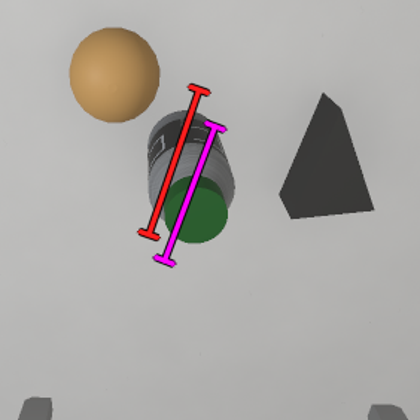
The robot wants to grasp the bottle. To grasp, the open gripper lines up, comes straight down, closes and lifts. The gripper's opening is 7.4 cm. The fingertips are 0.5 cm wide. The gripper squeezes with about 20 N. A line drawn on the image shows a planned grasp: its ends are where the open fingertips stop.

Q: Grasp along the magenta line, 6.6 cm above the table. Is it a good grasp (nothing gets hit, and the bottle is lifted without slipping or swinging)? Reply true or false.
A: true
